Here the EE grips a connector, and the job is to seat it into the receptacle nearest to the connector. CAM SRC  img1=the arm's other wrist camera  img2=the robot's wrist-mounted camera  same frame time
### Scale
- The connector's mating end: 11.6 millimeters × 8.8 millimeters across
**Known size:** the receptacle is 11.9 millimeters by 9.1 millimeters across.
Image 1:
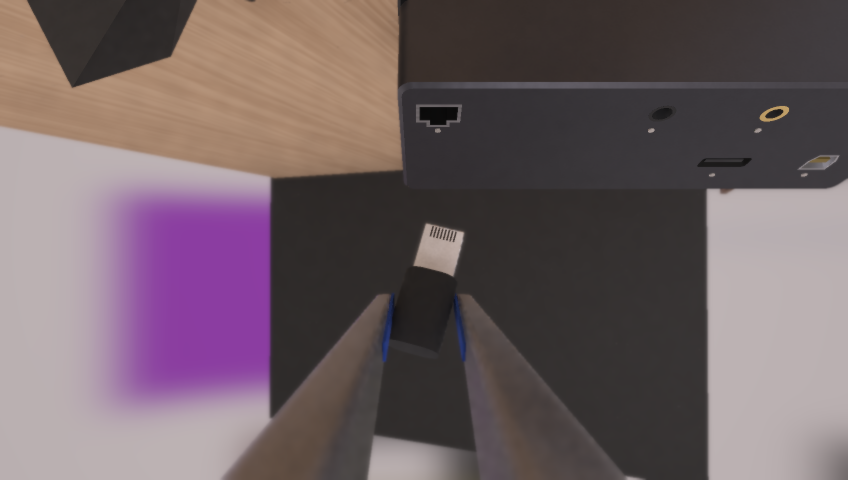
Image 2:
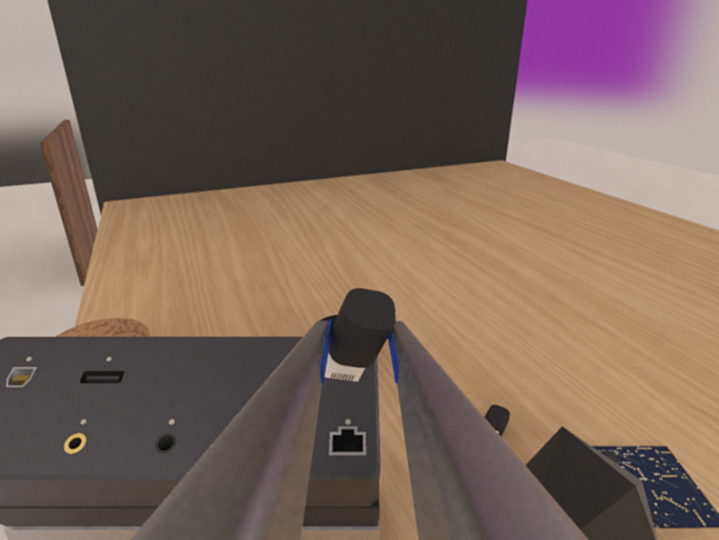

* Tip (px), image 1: x=444, y=232
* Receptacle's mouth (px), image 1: x=438, y=113
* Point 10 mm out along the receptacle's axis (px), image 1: x=438, y=140
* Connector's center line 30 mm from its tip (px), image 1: x=418, y=326
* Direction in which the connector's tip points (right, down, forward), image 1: [0.26, -0.89, 0.38]
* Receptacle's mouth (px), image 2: x=347, y=443
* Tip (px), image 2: x=341, y=370
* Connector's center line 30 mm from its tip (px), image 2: x=364, y=321
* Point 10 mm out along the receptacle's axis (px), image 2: x=347, y=432
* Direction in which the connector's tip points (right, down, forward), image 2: [-0.26, 0.64, 0.72]
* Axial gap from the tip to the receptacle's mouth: 35.3 mm
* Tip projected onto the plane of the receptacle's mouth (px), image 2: x=343, y=416
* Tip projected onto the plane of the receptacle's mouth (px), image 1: x=442, y=134

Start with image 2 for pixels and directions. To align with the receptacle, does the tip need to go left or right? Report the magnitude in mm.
Right, 1.0 mm

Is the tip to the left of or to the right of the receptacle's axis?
Left

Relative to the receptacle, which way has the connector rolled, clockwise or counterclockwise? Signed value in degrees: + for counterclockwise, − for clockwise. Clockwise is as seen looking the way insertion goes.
0.0

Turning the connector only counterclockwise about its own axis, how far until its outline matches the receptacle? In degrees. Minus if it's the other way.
0.0

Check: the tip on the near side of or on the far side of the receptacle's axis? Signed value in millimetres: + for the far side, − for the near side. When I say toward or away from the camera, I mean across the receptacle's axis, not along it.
+11.0

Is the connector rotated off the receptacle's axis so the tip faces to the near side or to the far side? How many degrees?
Far side, 1.4 degrees

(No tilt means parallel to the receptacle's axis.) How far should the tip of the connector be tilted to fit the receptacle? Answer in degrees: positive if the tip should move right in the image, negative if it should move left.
+14.9°
